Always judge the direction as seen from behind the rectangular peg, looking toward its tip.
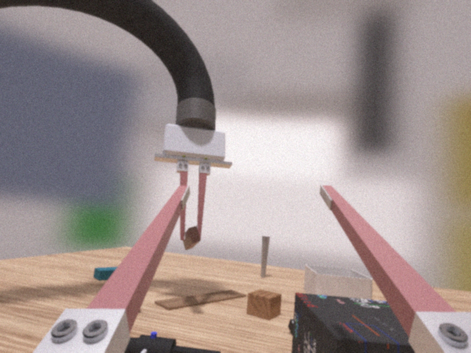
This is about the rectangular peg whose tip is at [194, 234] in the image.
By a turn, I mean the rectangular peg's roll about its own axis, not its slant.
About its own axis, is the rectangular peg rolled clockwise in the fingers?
yes

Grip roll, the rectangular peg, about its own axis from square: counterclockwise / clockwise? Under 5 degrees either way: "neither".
clockwise
